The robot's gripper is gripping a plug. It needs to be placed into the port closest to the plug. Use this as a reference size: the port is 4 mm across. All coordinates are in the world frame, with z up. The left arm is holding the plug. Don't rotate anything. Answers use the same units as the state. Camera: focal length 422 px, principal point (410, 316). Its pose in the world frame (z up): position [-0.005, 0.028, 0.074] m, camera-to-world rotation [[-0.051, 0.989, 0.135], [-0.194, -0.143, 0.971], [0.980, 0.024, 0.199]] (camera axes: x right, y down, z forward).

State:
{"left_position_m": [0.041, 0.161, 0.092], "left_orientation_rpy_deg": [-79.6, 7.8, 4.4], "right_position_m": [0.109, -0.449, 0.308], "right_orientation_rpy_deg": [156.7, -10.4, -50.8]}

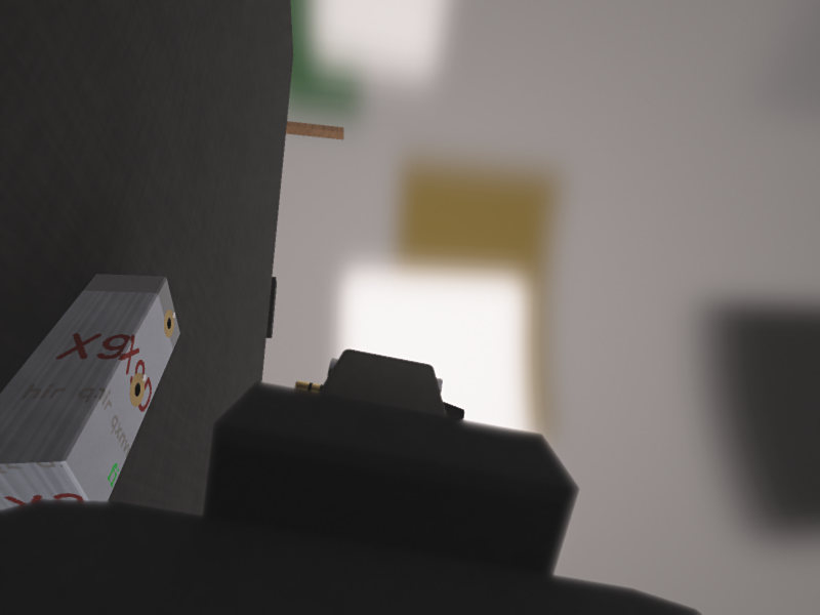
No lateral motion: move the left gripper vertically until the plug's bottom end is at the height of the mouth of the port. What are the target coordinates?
[0.041, 0.161, 0.048]
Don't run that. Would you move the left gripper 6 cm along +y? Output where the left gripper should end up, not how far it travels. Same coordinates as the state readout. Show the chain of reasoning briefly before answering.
Now at [0.041, 0.161, 0.092]
Move by [0.000, 0.060, 0.000]
x: 0.041 + 0.000 = 0.041
y: 0.161 + 0.060 = 0.221
z: 0.092 + 0.000 = 0.092
Final answer: [0.041, 0.221, 0.092]
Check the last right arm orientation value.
[156.7, -10.4, -50.8]
